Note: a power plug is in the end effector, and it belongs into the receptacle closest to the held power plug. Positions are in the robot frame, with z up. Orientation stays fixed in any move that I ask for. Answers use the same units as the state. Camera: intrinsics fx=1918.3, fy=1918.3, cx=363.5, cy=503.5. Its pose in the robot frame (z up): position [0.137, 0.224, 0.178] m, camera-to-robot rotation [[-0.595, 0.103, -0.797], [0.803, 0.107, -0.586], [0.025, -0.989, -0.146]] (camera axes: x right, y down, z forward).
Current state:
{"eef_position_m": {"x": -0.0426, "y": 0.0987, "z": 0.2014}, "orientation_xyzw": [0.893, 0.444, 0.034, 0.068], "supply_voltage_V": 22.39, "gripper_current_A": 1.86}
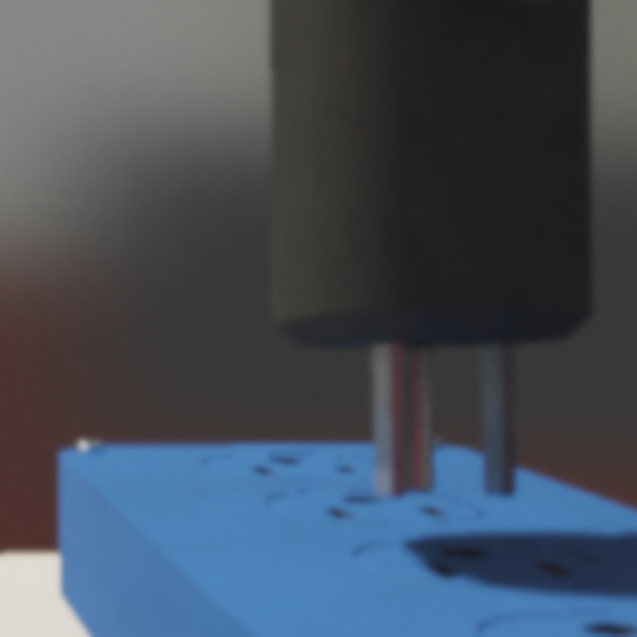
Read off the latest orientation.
[0.893, 0.444, 0.034, 0.068]
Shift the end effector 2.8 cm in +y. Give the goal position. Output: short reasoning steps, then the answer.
Now at {"x": -0.0426, "y": 0.0987, "z": 0.2014}
Move by {"x": 0.0000, "y": 0.0280, "z": 0.0000}
x: -0.0426 + 0.0000 = -0.0426
y: 0.0987 + 0.0280 = 0.1267
z: 0.2014 + 0.0000 = 0.2014
=> {"x": -0.0426, "y": 0.1267, "z": 0.2014}
